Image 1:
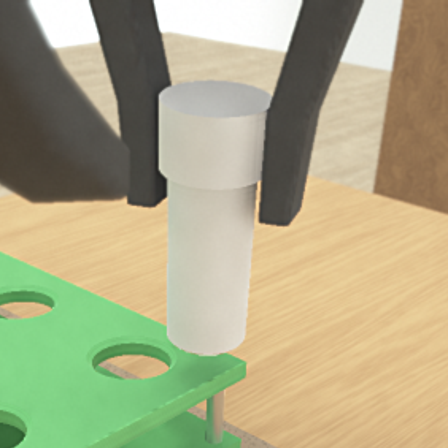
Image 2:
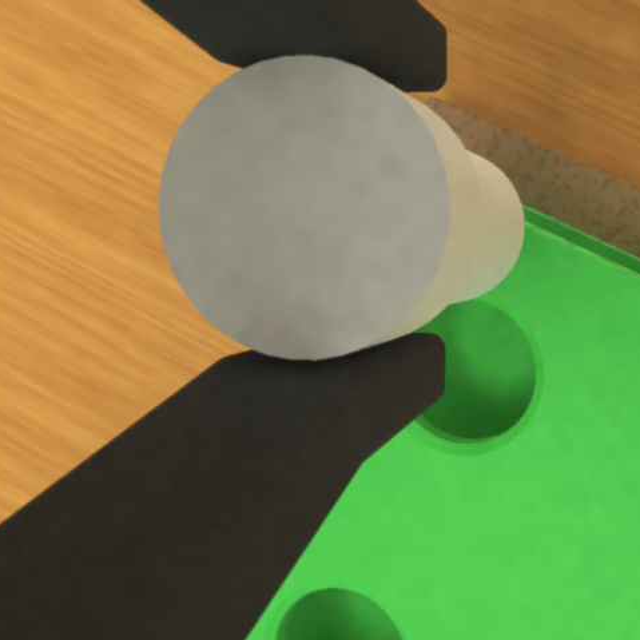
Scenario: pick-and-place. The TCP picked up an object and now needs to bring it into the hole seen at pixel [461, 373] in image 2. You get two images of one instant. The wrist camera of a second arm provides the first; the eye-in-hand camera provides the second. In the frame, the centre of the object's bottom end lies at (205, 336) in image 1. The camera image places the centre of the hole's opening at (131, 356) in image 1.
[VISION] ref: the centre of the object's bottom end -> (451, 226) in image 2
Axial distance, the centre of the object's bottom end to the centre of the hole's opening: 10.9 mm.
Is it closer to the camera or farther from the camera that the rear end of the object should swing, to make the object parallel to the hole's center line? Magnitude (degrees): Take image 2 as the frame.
5 deg farther

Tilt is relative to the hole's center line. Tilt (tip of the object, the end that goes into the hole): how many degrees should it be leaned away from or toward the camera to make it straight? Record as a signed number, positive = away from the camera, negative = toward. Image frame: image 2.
-5°

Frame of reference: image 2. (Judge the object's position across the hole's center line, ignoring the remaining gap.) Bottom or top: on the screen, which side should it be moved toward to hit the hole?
bottom

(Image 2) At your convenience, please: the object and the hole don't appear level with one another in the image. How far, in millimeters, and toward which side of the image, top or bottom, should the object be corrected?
Toward the bottom, 19.5 mm

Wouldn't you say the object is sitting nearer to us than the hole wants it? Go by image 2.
Yes

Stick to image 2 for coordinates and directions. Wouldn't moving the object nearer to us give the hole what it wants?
No
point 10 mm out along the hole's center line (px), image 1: (131, 322)
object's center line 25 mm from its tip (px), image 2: (403, 221)
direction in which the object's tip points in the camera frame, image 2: [0.14, -0.07, 0.99]
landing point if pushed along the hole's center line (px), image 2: (473, 226)
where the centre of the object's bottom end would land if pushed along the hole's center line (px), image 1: (204, 374)

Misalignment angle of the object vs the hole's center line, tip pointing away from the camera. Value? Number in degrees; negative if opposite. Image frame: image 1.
5

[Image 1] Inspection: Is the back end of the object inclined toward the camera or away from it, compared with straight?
The back end is inclined 5° toward the camera.
